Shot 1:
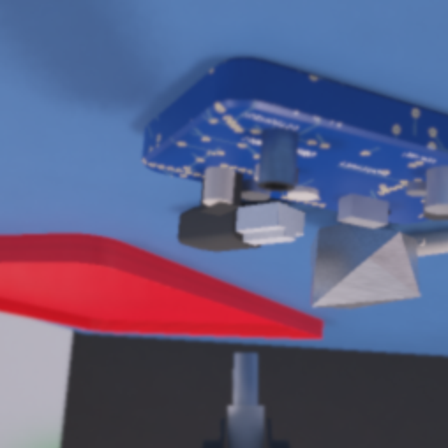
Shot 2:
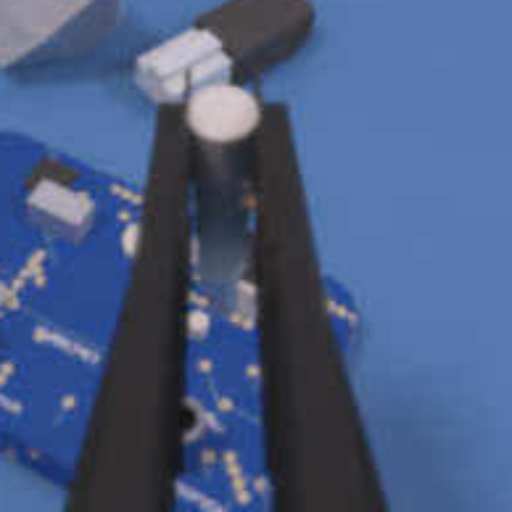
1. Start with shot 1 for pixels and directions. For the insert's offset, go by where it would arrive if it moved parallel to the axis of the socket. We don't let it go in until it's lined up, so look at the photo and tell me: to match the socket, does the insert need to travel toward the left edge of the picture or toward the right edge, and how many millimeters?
Toward the right edge, 3.0 mm
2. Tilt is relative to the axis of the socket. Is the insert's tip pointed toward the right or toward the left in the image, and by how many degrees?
Toward the left, 5°
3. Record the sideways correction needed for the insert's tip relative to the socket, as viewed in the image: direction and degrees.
Right, 5°
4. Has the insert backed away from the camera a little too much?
No
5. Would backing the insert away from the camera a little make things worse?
No
